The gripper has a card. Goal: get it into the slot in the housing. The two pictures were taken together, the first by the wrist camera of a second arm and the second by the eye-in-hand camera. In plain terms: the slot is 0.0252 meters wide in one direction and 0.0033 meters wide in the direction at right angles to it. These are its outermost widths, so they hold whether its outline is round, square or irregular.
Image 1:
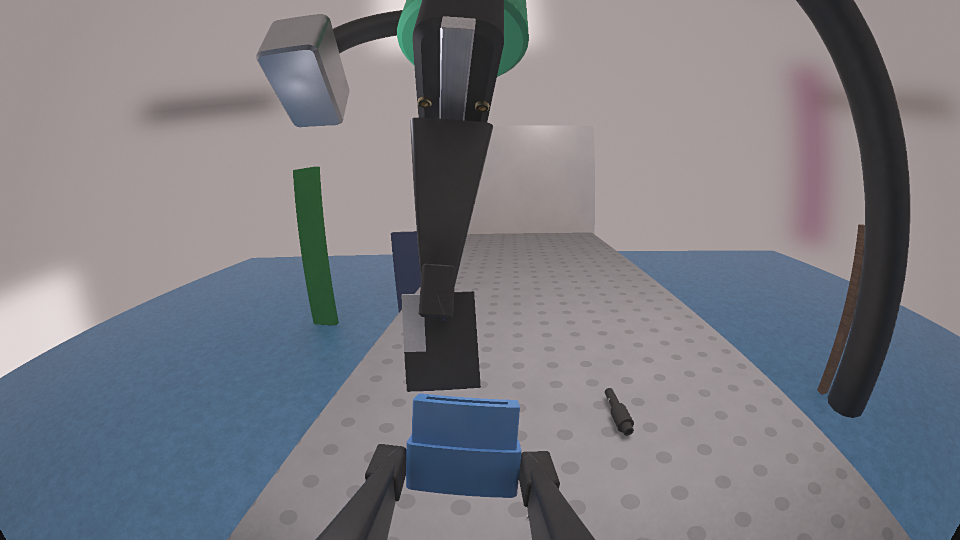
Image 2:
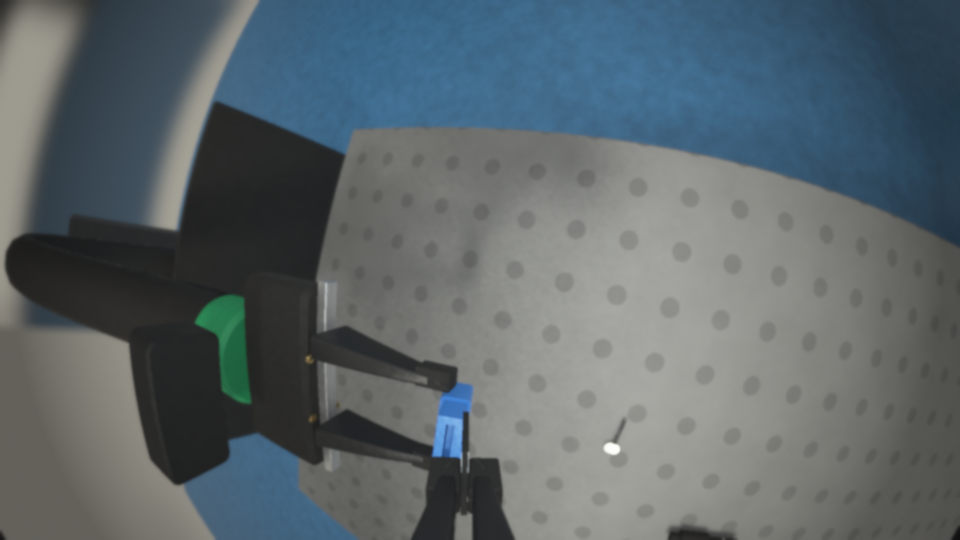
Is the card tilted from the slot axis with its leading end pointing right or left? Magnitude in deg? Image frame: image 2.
left, 3°
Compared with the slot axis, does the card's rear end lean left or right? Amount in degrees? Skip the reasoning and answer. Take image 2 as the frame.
right, 3°
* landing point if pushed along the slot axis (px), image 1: x=443, y=394
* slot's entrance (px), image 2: x=446, y=450
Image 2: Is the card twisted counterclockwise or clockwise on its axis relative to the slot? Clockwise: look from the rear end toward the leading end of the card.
counterclockwise
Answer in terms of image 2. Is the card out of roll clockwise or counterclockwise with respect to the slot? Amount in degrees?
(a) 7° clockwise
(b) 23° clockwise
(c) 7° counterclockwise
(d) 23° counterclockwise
c
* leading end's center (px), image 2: x=465, y=439
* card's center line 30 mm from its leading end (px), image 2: x=464, y=482
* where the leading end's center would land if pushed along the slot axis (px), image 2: x=465, y=437
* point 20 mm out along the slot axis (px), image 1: x=470, y=337
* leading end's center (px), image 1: x=443, y=389
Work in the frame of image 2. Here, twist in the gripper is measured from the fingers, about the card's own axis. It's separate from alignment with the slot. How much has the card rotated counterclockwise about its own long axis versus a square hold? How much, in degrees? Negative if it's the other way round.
0
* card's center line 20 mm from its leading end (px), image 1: x=439, y=329
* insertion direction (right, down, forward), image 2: [0.05, -0.06, 1.00]
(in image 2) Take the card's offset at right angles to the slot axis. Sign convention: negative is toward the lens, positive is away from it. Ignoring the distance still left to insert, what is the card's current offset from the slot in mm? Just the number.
-8
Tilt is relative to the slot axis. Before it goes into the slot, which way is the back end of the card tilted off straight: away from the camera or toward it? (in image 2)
The back end is tilted 7° toward the camera.
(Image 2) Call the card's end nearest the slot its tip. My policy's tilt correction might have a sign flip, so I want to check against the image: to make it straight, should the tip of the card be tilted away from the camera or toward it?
The tip should be tilted toward the camera.
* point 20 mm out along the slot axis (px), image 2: x=439, y=482
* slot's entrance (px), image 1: x=466, y=401
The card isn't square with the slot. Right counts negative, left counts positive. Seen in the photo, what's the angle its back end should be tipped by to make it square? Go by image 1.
-7°
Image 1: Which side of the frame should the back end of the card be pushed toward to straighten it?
Right
